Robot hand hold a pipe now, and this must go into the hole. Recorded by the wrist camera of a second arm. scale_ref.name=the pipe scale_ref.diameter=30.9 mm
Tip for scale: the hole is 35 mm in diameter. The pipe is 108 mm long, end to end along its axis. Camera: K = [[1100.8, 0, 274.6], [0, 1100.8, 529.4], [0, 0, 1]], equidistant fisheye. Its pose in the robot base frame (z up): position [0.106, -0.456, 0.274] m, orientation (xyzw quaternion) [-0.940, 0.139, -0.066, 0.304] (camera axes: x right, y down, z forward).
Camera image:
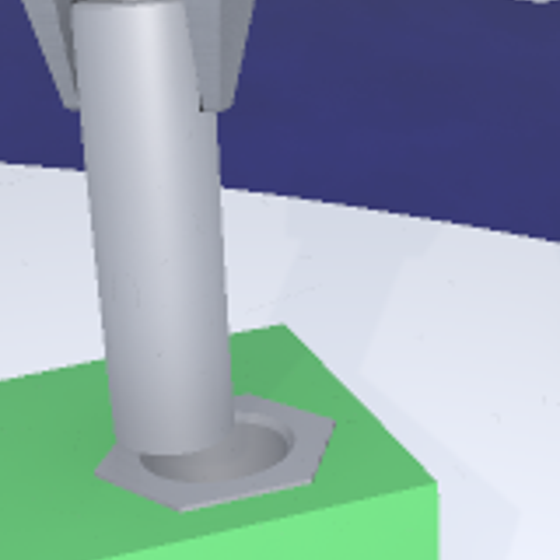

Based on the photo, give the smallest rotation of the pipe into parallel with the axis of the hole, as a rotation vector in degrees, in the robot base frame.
[-2, -2, 1]
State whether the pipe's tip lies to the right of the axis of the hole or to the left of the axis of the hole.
left
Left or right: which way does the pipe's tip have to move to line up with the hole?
right
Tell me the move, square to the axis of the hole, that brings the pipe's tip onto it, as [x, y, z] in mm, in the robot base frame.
[7.9, -11.5, 5.2]
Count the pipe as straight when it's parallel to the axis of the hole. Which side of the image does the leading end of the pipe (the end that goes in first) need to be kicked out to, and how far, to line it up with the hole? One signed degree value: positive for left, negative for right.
-3°
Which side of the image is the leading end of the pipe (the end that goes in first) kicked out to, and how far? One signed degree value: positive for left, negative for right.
3°
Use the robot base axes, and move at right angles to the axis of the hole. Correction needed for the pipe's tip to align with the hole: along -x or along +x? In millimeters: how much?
+x, 7.9 mm
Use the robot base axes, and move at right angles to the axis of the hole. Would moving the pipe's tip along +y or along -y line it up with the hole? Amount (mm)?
-y, 11.5 mm
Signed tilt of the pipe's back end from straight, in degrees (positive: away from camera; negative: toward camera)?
-2°
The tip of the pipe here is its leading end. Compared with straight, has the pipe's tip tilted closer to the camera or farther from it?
Farther from the camera.
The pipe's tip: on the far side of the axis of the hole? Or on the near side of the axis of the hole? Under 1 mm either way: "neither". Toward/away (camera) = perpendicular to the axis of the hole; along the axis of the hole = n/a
far side
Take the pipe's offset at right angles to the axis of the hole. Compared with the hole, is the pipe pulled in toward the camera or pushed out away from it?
Pushed out
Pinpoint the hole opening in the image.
(217, 445)
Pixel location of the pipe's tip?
(174, 426)
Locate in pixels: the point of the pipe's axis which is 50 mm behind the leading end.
(158, 239)
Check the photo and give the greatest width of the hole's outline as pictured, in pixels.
140 px
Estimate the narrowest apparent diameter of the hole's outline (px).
61 px
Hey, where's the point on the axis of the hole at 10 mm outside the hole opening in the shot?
(212, 408)
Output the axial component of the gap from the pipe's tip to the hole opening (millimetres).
1.5 mm
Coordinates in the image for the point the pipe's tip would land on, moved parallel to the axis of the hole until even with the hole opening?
(175, 431)
